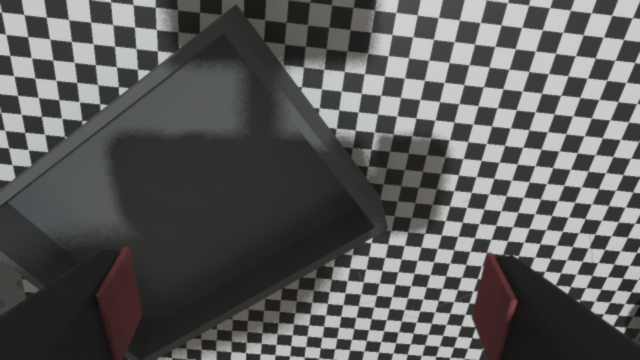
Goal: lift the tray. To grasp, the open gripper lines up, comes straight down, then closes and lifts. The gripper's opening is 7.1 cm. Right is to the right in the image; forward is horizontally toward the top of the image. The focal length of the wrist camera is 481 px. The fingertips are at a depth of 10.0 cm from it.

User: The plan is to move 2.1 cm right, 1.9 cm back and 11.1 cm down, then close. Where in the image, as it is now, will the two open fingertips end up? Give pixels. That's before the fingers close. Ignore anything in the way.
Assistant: [279, 142] and [444, 145]

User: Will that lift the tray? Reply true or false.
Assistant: true

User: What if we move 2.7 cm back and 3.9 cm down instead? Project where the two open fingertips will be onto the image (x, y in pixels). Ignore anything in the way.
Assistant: [194, 265] and [427, 269]

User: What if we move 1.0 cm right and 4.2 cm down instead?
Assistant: [220, 183] and [469, 187]

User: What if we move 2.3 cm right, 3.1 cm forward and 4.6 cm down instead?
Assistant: [260, 70] and [530, 76]
